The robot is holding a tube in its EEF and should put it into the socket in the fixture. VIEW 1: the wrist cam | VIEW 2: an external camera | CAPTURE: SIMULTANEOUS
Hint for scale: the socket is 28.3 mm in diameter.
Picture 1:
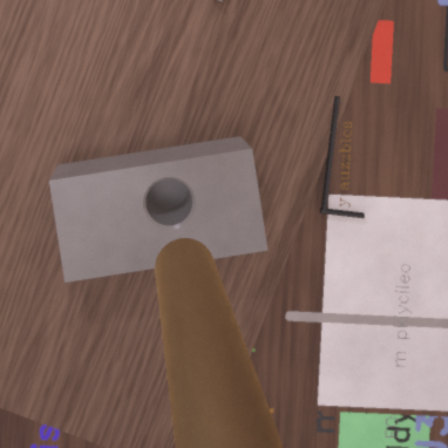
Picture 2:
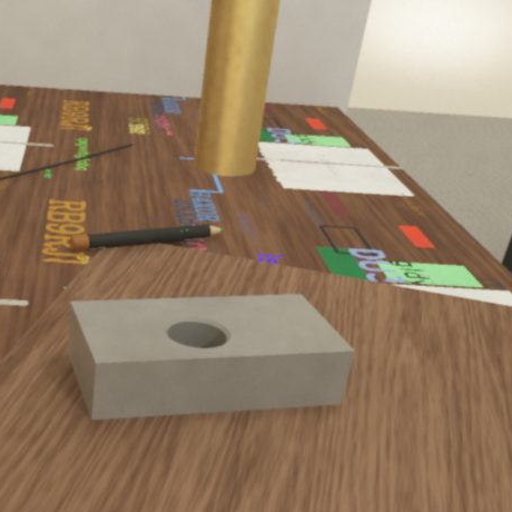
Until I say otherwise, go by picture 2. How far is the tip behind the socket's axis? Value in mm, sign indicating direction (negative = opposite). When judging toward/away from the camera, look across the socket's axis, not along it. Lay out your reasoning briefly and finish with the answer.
Picture 2: tip at (224, 166), socket at (197, 332)
Picture 1: tip at (184, 268), socket at (169, 203)
Let g be the gap along the axis, d the offset away from picture 2's camera, and s the offset to the right in picture 2
s ≈ 0.9 mm
In picture 2 it looks 68.3 mm out along the axis: 0.89 g + 0.45 d = 68.3
In picture 1 it looks 25.6 mm out along the axis: 0.38 g + 0.85 d - 0.37 s = 25.6
Solving: g = 79.2 mm, d = -4.9 mm
Answer: -4.9
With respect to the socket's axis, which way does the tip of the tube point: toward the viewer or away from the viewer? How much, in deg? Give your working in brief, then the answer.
If it were straight, the tube would be seen about 74° from end-on
It's seen about 74° from end-on
Its back end leans 74 - 74 = 0°
Answer: 0 degrees
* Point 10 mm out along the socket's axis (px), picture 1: (170, 210)
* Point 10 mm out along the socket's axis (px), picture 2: (200, 312)
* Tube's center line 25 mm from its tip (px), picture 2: (232, 103)
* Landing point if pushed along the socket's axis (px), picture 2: (198, 337)
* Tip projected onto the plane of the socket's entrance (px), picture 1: (169, 194)
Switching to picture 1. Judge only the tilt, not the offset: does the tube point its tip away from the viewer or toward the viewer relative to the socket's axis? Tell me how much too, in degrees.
0 degrees
